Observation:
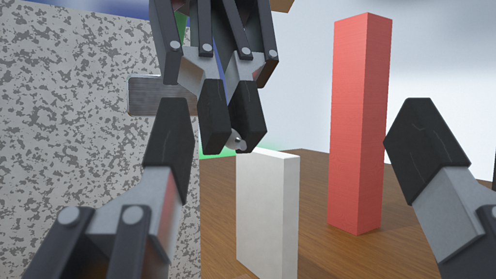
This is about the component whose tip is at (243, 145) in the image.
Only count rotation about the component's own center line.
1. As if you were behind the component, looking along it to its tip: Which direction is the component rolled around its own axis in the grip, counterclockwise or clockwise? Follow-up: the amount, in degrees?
16.8 degrees clockwise
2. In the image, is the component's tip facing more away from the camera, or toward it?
Toward
